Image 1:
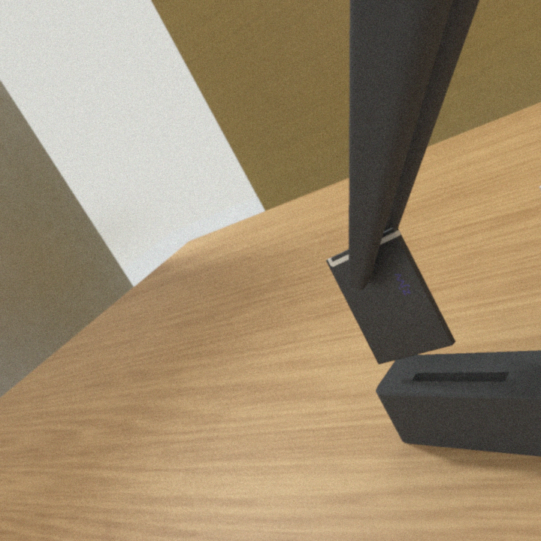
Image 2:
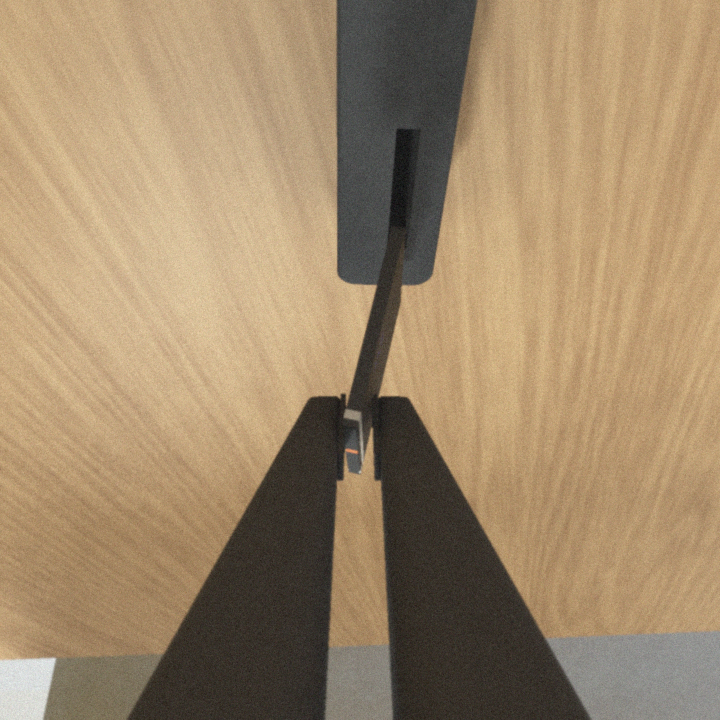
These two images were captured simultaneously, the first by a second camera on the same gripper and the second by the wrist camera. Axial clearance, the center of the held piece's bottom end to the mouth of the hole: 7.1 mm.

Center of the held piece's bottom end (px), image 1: (415,354)
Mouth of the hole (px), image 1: (457,376)
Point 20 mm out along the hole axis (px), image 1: (425,311)
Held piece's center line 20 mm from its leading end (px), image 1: (380,285)
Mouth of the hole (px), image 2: (402,194)
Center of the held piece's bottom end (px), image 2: (396,267)
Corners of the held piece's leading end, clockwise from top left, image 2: (391,224), (405,227), (400,302), (389,300)
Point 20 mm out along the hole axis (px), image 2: (406,293)
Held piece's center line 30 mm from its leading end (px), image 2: (354,440)
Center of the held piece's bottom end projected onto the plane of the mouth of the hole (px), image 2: (395,234)
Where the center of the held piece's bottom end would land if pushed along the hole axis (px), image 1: (426,375)
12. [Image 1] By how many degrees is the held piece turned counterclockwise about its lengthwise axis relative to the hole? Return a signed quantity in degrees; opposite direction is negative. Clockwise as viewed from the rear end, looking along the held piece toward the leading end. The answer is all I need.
1
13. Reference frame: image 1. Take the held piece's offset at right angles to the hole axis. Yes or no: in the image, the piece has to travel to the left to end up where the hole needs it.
No
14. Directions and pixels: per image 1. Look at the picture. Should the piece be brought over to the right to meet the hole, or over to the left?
right
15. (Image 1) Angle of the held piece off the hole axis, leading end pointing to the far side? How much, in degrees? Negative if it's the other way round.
-17
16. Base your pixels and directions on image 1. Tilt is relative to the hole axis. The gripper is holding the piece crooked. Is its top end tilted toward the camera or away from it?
away
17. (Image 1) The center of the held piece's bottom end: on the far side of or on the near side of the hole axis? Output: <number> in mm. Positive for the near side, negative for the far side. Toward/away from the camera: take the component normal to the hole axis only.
-5.9
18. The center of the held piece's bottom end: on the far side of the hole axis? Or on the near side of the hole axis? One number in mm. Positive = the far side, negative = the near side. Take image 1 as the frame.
5.9
